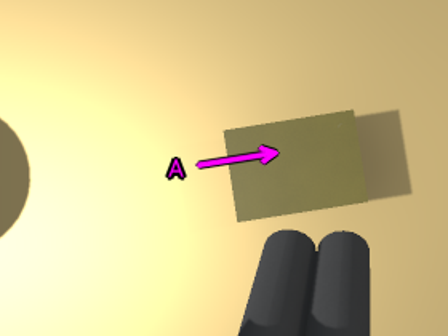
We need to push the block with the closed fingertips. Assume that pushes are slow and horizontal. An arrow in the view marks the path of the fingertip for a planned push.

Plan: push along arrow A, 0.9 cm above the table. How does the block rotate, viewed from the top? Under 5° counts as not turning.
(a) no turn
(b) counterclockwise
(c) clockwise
c
